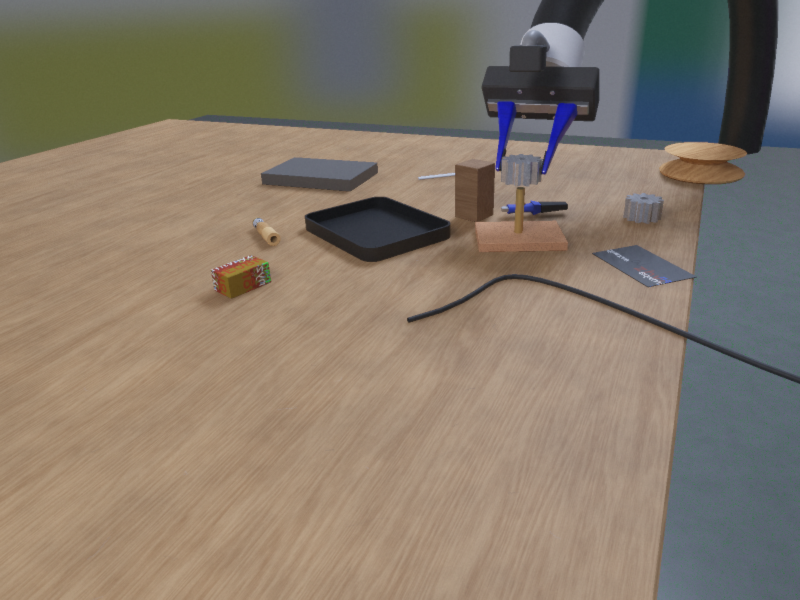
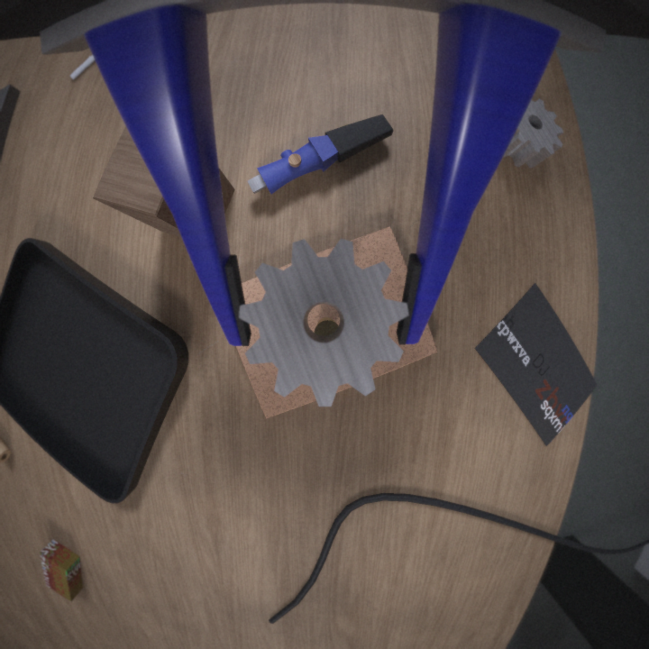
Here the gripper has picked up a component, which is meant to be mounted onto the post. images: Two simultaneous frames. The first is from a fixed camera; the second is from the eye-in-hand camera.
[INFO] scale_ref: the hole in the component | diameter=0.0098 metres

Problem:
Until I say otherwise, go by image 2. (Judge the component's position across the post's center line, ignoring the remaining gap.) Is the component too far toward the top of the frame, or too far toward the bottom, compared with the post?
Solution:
Too far toward the top
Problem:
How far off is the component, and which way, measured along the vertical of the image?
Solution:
4.7 mm toward the top
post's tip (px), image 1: (520, 188)
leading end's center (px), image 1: (520, 180)
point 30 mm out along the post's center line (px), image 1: (522, 159)
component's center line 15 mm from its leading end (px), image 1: (521, 166)
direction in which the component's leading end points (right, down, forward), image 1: [0.04, 0.89, 0.45]
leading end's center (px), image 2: (323, 319)
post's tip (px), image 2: (327, 333)
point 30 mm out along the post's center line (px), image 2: (329, 342)
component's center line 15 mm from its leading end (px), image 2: (323, 321)
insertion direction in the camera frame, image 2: [-0.02, -0.05, 1.00]
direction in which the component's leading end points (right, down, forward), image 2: [-0.02, -0.05, 1.00]
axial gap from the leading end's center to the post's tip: 6.2 mm
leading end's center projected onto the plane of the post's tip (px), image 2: (323, 319)
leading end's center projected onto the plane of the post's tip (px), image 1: (520, 186)
